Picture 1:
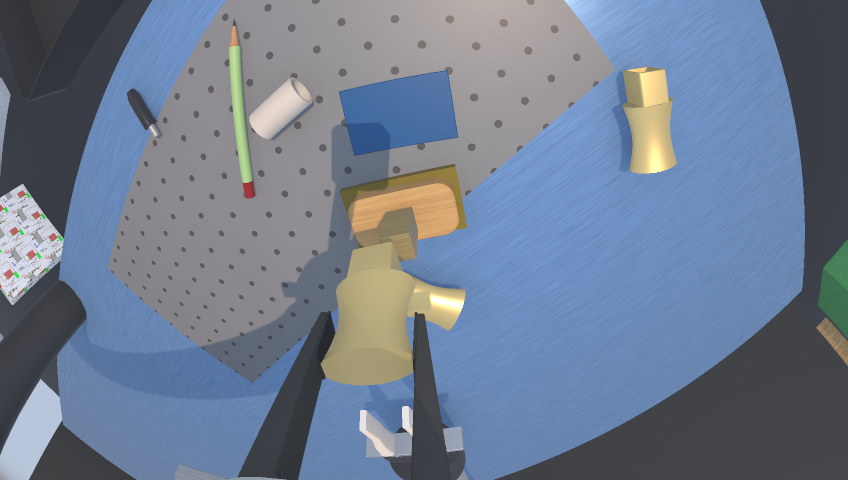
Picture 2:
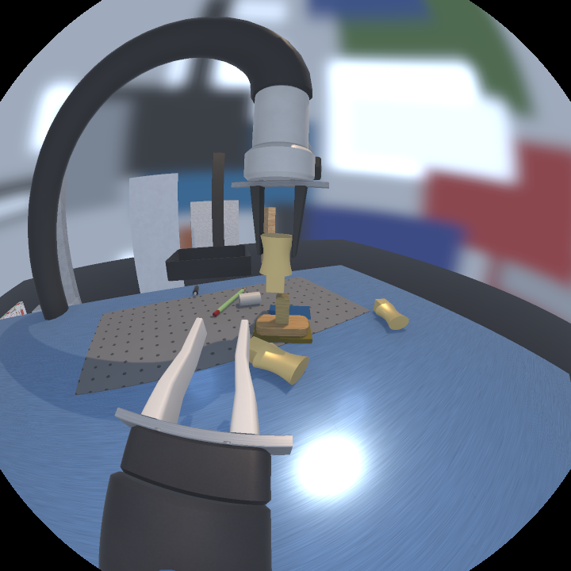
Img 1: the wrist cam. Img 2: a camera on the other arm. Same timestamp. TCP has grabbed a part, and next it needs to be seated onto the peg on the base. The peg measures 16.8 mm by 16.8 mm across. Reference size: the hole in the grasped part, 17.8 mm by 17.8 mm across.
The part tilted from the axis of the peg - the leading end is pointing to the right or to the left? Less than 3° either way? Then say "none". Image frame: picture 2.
none

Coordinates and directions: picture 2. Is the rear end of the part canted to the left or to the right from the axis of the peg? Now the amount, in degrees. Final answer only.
Right, 1.7°

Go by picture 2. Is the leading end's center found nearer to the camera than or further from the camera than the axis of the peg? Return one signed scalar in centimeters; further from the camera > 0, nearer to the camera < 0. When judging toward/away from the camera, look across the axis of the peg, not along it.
0.1

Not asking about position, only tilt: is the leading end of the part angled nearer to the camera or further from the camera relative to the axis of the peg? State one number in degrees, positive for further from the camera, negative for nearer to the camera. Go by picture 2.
4.9

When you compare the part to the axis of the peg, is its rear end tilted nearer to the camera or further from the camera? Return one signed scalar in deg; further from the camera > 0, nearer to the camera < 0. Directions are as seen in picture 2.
-4.9

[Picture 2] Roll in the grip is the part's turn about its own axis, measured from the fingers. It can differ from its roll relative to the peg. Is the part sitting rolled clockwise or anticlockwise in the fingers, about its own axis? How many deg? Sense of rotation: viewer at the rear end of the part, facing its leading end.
Anticlockwise, 12.2°
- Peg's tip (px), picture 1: [397, 250]
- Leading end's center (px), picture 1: [378, 262]
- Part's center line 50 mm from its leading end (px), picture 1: [370, 335]
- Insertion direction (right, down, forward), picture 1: [0.00, -0.50, 0.87]
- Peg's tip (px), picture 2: [282, 295]
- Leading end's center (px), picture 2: [275, 288]
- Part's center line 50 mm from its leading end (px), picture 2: [276, 249]
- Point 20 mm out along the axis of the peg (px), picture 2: [283, 280]
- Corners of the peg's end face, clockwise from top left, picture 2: [277, 293], [287, 293], [288, 297], [277, 297]
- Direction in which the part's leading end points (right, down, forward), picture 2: [-0.06, 0.90, 0.43]
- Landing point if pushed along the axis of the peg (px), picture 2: [275, 295]
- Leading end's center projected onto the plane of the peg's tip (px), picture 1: [380, 253]
